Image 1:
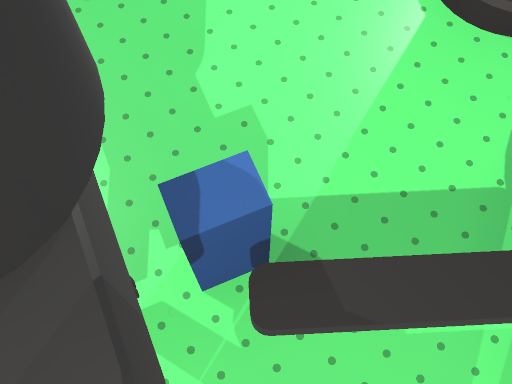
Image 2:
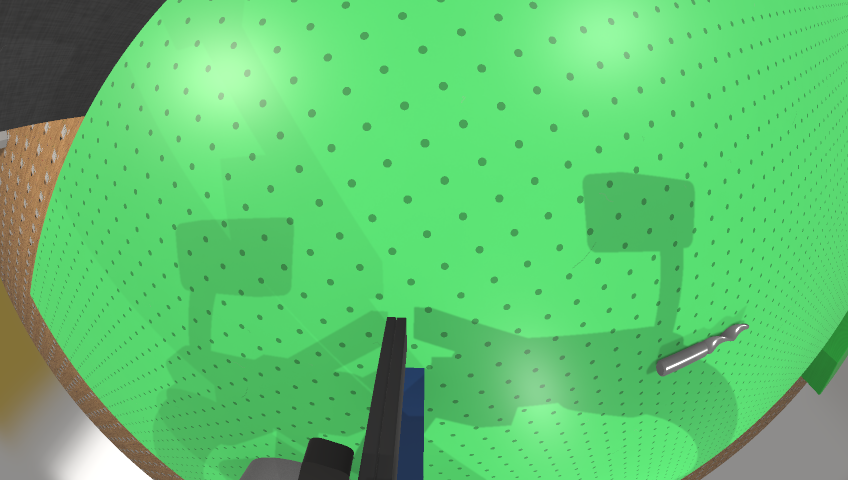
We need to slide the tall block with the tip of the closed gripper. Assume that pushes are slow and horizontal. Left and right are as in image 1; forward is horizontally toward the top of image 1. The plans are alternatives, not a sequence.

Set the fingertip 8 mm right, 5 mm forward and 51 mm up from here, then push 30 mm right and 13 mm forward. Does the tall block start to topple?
Yes.

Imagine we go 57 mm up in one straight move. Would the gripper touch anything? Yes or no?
No

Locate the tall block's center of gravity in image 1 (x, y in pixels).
(221, 230)

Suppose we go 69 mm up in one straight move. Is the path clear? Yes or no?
Yes

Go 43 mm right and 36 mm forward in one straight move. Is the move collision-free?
No.
